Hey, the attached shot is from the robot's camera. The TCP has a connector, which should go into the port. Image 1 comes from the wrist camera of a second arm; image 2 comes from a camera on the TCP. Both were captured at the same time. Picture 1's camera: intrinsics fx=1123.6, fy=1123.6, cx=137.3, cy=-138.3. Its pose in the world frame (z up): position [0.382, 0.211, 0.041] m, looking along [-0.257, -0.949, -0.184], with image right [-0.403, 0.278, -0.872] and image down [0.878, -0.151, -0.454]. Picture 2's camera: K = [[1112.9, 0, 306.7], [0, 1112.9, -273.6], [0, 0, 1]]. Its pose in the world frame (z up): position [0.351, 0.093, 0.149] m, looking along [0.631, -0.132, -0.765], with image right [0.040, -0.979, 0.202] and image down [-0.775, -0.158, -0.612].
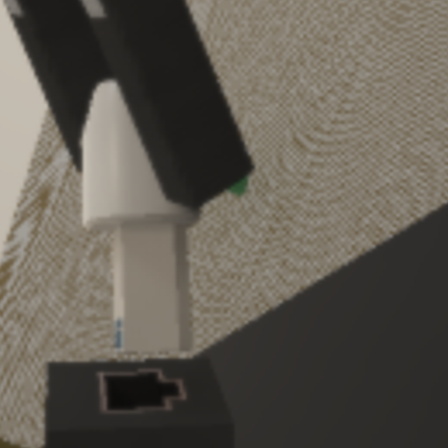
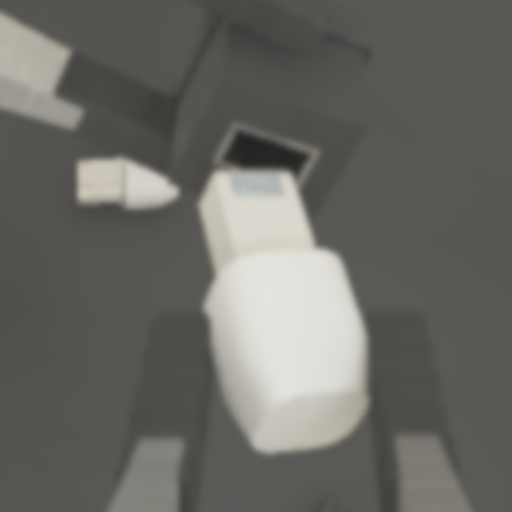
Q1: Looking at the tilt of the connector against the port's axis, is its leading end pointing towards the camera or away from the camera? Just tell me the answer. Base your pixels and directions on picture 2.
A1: Towards

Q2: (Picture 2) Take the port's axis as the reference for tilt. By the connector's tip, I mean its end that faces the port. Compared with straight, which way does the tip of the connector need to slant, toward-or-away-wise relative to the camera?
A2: Away from the camera

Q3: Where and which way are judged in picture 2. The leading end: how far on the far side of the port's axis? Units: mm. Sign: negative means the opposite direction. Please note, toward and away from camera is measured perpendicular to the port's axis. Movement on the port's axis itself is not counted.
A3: 1

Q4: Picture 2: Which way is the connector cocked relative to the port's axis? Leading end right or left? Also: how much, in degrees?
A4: Left, 17°
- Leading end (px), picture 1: [146, 353]
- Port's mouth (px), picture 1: [133, 390]
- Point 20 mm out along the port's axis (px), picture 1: [132, 227]
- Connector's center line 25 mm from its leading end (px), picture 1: [138, 148]
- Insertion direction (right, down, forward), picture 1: [0.01, 1.00, -0.09]
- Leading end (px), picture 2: [244, 187]
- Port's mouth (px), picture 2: [266, 157]
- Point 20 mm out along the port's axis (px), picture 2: [260, 275]
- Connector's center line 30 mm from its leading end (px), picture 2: [304, 398]
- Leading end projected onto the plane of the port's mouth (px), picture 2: [246, 158]
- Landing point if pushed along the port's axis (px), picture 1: [146, 397]
